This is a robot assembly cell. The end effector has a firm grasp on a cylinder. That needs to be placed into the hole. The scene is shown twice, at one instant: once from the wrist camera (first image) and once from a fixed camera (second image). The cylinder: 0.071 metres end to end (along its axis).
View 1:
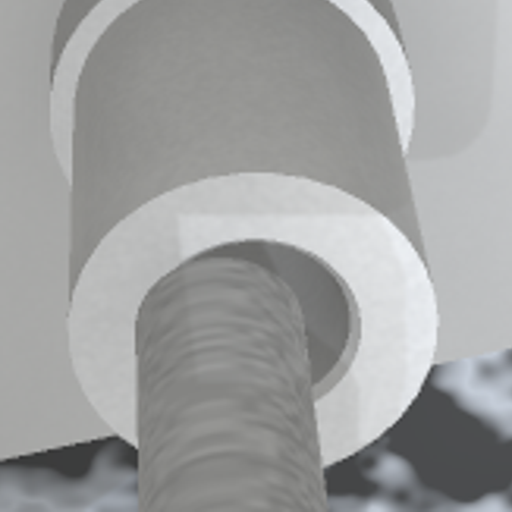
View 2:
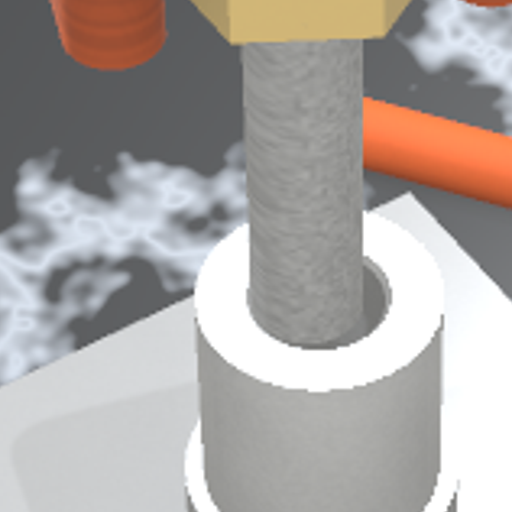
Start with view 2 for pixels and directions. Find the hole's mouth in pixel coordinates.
(319, 296)
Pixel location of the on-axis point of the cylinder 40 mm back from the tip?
(301, 18)
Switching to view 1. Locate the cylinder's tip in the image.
(219, 328)
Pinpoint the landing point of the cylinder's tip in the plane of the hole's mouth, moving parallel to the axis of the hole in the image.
(217, 306)
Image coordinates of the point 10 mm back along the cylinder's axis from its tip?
(227, 429)
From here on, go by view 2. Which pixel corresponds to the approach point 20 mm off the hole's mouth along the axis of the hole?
(317, 161)
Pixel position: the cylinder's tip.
(307, 302)
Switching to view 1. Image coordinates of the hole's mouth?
(252, 330)
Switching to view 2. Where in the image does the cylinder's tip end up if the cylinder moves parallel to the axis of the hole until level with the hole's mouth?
(307, 317)
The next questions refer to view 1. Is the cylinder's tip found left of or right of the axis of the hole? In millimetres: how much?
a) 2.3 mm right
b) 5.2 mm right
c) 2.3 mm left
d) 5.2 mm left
c
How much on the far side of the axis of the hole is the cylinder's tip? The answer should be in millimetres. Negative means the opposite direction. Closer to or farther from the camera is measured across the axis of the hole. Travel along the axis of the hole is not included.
-2.3
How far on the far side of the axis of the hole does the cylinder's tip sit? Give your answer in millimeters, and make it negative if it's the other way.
-2.3
